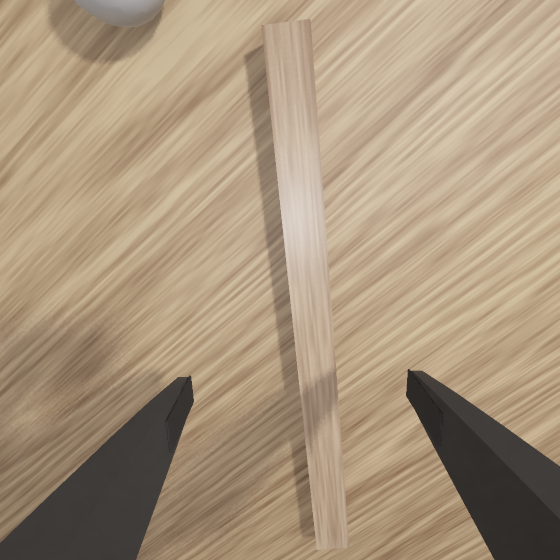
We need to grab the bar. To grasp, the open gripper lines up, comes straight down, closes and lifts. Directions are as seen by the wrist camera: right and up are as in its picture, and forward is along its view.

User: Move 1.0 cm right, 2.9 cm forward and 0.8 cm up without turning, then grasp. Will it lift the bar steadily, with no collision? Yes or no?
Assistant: No
